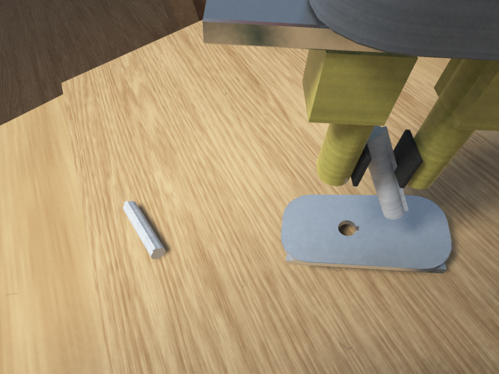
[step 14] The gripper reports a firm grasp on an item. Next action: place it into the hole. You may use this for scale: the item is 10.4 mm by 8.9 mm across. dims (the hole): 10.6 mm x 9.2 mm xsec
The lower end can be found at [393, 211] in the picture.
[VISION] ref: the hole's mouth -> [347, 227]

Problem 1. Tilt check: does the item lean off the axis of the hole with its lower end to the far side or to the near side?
Near side
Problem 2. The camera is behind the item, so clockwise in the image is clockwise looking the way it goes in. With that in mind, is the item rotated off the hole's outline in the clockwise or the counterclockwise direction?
It's rotated off in the counterclockwise direction.
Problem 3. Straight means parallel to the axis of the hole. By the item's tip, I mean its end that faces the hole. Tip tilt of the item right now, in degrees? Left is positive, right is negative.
-19.3°
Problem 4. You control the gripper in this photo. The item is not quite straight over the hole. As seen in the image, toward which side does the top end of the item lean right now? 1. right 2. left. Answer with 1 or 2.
2
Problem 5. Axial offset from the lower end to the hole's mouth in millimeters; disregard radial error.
23.8 mm
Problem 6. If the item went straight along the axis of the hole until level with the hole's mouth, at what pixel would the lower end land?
[386, 235]
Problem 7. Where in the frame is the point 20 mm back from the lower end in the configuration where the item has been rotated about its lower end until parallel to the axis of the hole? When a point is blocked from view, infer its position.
[401, 186]
